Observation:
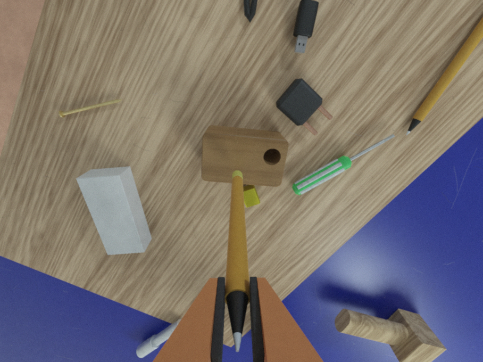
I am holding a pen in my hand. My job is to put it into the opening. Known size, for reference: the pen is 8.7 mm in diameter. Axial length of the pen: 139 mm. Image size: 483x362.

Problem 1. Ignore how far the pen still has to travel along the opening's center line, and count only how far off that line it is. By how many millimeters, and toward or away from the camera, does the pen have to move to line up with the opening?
5.3 mm toward the camera.
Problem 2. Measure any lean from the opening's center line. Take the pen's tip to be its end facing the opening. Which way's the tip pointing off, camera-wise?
Away from the camera.
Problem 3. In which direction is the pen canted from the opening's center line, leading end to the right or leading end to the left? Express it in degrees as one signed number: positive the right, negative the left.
-0.6
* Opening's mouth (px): (272, 156)
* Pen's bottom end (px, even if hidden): (237, 174)
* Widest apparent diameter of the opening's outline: 18 px
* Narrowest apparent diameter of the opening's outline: 16 px
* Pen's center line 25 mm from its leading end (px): (237, 186)
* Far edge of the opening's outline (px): (273, 164)
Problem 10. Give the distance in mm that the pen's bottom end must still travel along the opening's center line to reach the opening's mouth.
Hard to tell from this far: roughly 2 to 23 mm. A closer look would help.
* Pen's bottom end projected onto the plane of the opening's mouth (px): (237, 170)
